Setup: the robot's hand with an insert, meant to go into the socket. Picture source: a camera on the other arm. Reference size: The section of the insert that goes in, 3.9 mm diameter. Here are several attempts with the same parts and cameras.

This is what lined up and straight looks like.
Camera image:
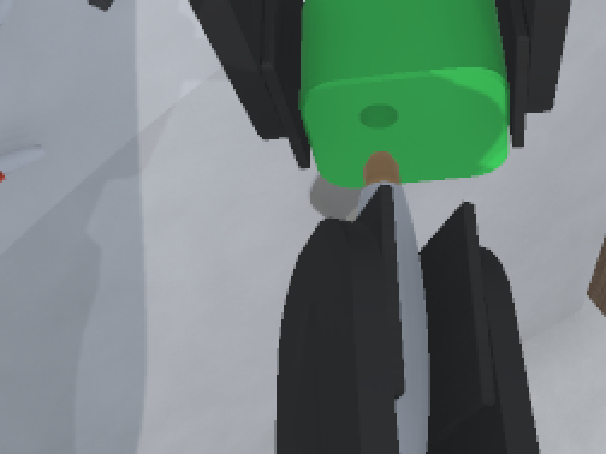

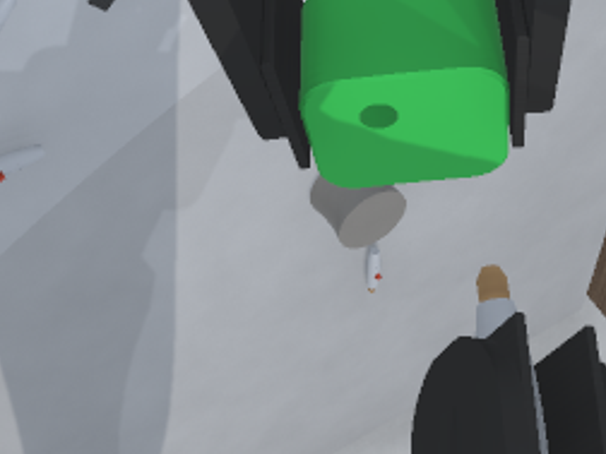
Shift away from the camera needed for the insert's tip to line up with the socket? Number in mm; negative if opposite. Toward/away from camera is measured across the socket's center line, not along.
-19
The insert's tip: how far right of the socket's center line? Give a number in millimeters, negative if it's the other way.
11
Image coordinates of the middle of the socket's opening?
(378, 116)
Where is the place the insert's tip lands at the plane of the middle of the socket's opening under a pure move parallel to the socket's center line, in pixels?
(481, 199)
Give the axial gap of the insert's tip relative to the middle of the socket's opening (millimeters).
10 mm

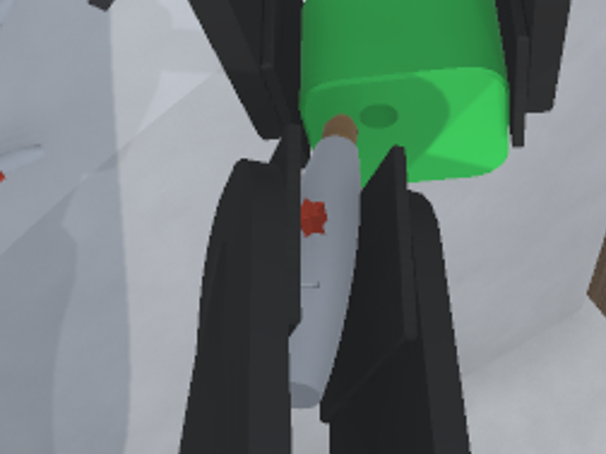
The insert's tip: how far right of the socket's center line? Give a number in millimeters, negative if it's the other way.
-4
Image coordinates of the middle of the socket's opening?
(378, 116)
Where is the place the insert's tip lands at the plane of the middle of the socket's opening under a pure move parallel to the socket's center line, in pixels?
(342, 119)
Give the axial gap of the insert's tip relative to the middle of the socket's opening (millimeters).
0 mm

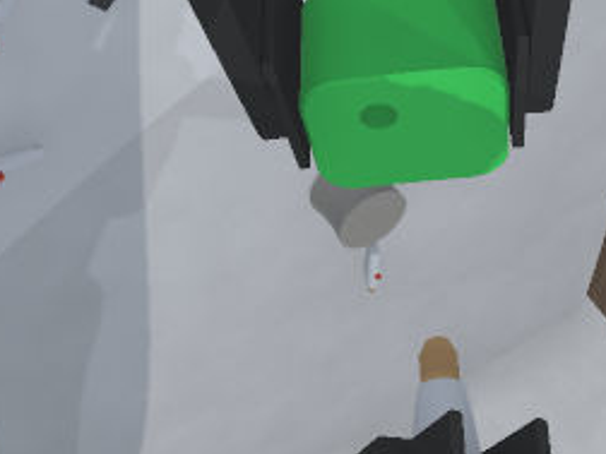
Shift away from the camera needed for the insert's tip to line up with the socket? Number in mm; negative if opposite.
-2
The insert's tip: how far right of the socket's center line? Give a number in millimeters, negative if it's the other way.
5
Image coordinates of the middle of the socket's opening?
(378, 116)
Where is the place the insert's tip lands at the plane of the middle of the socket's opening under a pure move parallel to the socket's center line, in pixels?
(419, 125)
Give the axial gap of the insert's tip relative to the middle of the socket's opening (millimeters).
27 mm

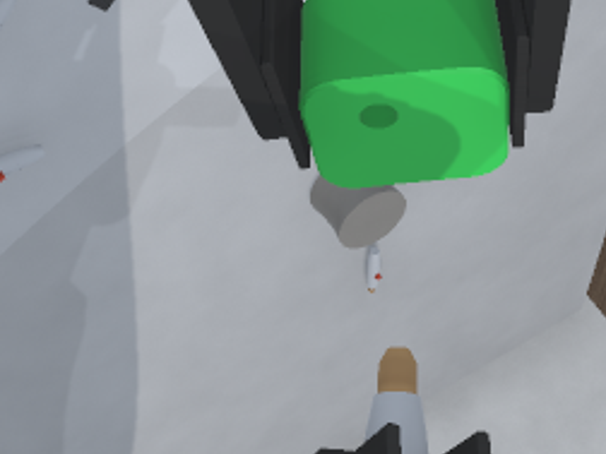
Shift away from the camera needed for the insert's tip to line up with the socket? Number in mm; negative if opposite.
-2
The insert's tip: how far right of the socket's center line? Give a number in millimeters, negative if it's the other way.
1
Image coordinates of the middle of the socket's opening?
(378, 116)
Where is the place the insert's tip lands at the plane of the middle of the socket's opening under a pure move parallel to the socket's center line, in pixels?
(385, 127)
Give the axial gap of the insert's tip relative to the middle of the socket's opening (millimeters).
28 mm

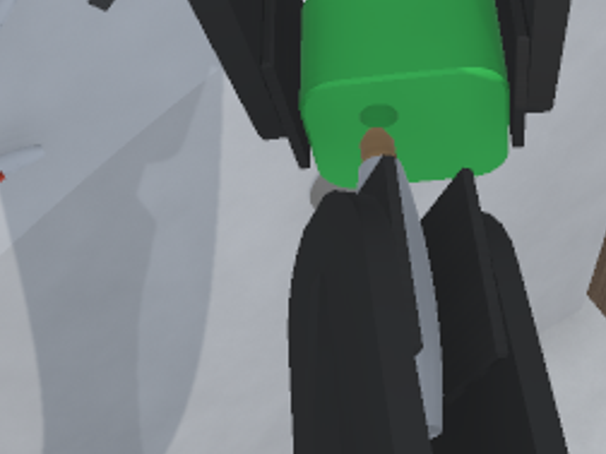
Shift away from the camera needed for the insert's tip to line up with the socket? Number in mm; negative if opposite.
-1
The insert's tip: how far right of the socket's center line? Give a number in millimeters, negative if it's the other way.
0
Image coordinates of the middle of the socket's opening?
(378, 116)
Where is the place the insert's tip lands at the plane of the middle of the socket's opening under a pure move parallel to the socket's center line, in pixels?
(375, 122)
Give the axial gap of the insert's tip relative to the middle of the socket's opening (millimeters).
2 mm

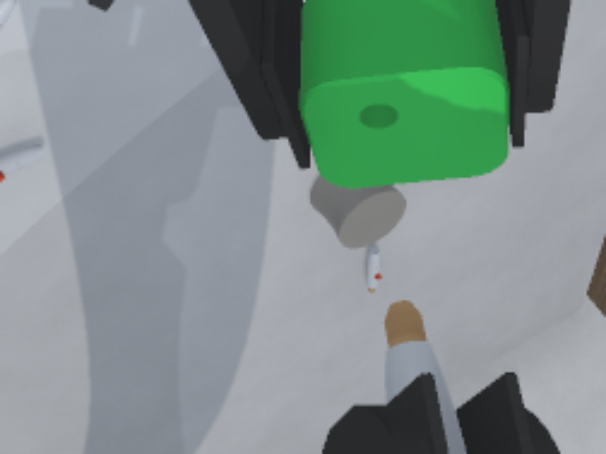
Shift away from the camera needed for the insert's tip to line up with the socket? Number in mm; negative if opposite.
-2
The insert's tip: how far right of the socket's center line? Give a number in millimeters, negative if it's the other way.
1
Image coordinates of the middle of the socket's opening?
(378, 116)
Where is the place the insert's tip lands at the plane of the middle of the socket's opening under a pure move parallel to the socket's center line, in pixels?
(390, 126)
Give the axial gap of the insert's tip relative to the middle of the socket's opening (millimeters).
23 mm

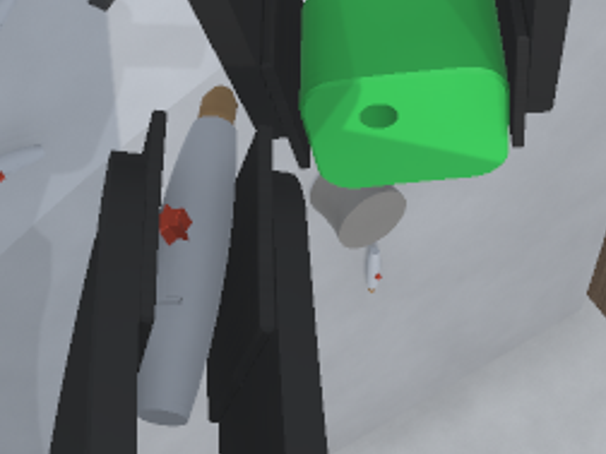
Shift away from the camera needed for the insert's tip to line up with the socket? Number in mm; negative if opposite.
6
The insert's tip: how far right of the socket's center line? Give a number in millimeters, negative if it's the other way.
-17
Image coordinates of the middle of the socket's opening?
(378, 116)
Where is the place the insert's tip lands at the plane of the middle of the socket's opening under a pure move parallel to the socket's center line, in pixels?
(223, 80)
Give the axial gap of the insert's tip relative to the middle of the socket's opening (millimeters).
2 mm
